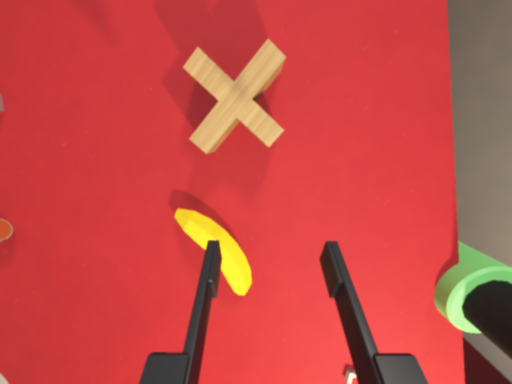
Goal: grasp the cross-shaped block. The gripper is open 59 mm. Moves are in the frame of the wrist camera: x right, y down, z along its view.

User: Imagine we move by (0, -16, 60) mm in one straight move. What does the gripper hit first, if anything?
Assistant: Nothing

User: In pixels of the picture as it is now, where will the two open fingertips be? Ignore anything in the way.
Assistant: (232, 212) and (299, 212)

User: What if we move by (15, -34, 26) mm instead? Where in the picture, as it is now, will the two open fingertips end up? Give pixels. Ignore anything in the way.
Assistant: (247, 191) and (330, 191)

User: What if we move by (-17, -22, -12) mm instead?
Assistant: (185, 213) and (298, 214)

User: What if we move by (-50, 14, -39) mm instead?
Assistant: (76, 313) and (227, 313)

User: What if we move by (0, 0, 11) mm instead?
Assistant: (224, 244) and (316, 245)
